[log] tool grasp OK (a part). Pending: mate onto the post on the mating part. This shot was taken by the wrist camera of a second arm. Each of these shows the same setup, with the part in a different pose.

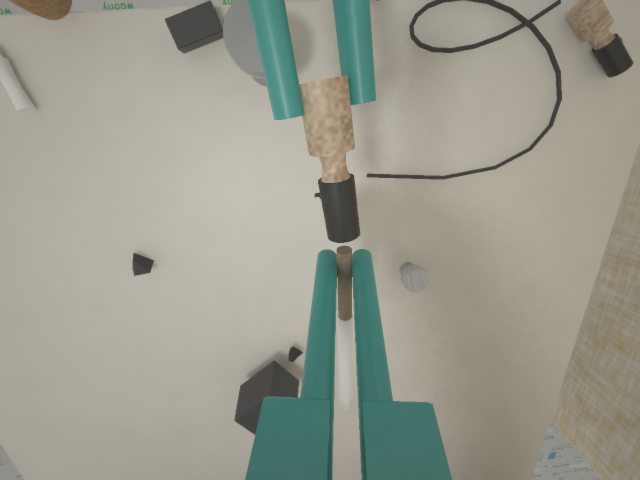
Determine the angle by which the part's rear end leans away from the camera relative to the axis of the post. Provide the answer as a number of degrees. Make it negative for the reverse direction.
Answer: 5

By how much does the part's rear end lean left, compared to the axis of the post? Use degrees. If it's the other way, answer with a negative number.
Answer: 7

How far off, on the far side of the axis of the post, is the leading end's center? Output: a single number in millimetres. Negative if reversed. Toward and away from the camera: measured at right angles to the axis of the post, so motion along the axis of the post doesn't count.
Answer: -1.3
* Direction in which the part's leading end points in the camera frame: [0.16, 0.87, 0.46]

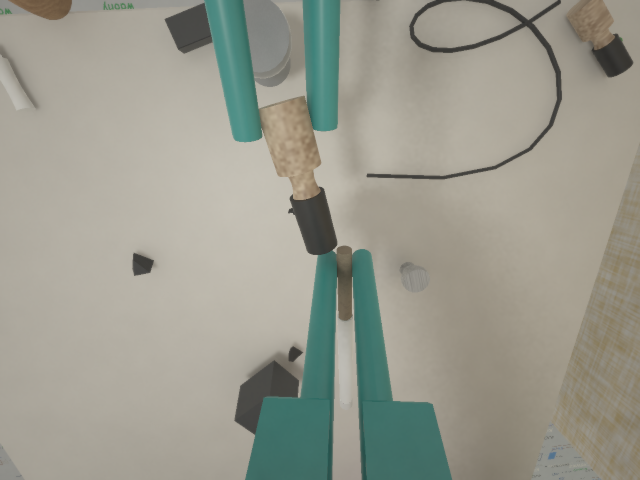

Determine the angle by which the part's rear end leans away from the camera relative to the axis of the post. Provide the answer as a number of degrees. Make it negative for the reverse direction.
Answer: 2

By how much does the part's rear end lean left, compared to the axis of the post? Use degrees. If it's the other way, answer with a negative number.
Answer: 11

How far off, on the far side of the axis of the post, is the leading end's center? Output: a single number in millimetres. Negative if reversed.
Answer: -1.8
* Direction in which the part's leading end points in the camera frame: [0.25, 0.84, 0.49]

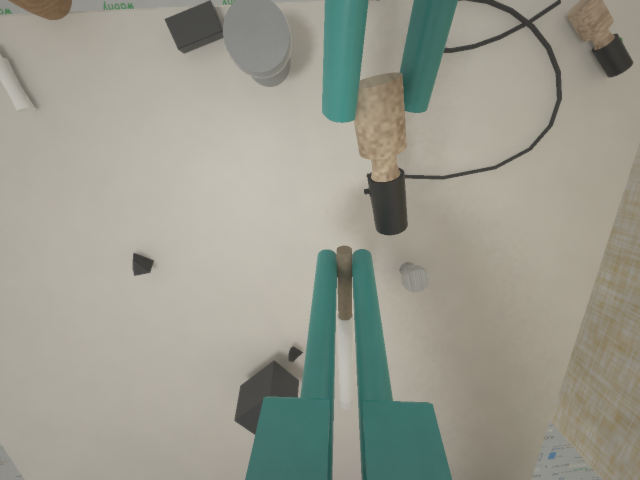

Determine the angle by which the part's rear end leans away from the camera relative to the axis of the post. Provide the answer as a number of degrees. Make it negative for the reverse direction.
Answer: -6

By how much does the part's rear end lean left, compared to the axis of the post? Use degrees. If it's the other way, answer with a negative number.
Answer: 10

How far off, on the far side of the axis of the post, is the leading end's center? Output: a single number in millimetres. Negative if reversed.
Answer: 10.4
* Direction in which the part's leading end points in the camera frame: [0.24, 0.77, 0.59]

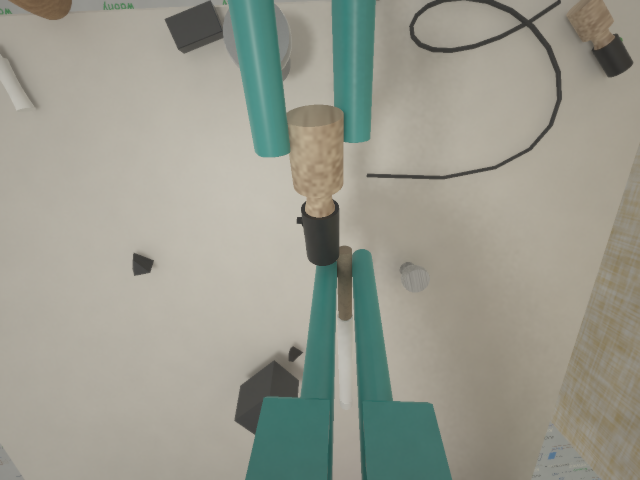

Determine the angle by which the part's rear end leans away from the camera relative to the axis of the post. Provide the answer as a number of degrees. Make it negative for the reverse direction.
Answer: -11

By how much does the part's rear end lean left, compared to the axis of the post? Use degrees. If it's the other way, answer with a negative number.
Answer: 0

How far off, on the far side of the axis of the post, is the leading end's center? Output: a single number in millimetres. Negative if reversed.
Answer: -5.9
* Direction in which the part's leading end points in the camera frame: [0.05, 0.72, 0.69]

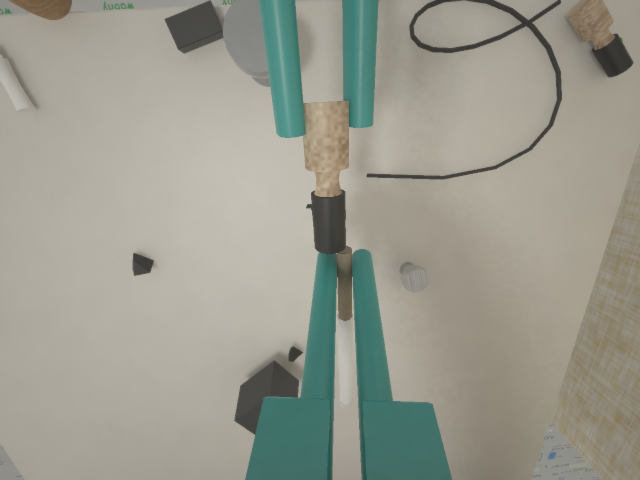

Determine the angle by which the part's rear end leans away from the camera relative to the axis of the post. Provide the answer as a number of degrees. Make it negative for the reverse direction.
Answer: 6

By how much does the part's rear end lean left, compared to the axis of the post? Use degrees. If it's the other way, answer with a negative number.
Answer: 0

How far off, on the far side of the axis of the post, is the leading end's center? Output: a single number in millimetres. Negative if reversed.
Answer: 1.4
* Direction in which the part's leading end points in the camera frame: [0.05, 0.89, 0.45]

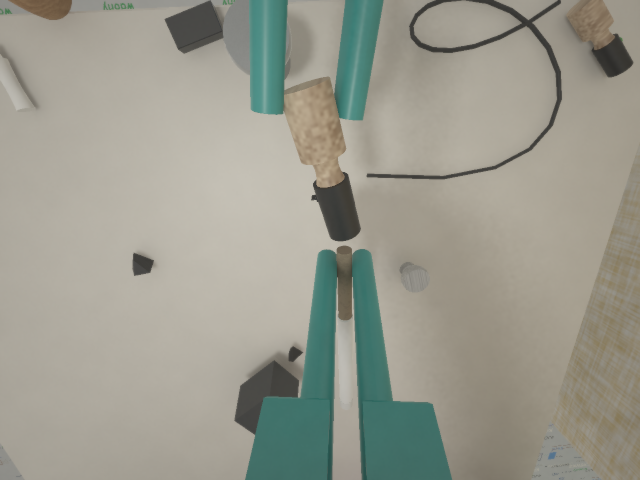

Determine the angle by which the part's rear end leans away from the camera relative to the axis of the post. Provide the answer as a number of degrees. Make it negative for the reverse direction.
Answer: -4

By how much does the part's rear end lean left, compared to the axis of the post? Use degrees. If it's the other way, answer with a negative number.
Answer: 12

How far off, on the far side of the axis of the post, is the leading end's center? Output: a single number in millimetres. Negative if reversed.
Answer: 1.9
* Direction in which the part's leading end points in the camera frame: [0.27, 0.78, 0.57]

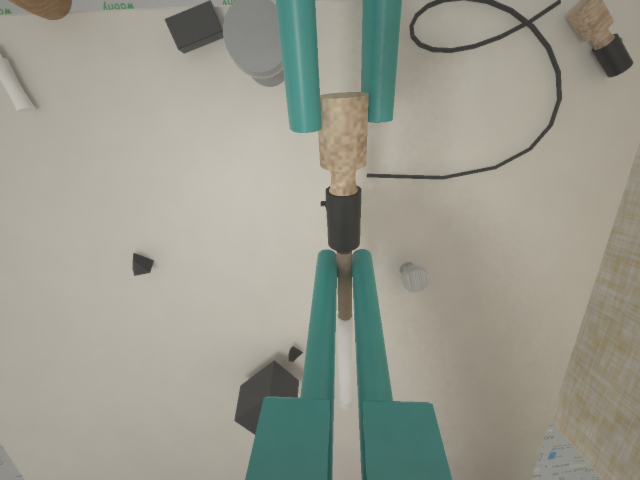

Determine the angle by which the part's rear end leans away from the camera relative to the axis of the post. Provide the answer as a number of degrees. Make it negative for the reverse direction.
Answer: 0

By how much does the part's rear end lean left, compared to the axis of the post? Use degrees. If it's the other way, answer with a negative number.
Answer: 0

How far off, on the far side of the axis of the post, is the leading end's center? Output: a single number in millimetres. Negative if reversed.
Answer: 0.1
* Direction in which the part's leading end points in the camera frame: [0.06, 0.84, 0.54]

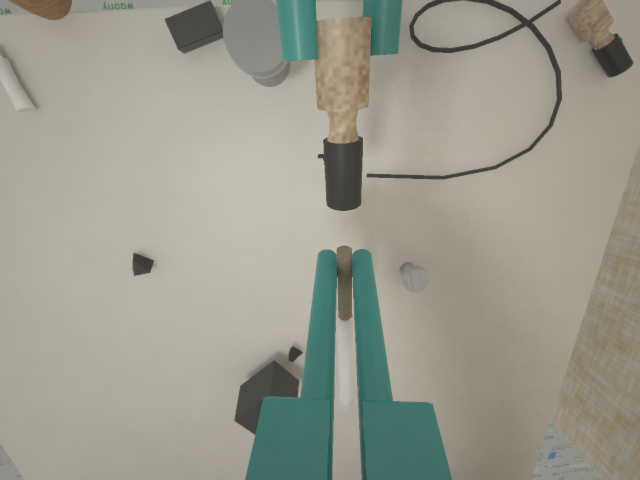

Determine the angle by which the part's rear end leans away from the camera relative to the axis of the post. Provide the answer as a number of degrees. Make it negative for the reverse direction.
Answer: 0

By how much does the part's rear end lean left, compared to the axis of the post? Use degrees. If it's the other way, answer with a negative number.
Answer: 0

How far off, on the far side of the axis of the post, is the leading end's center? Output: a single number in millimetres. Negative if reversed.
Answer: 0.0
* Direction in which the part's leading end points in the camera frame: [0.06, 0.84, 0.54]
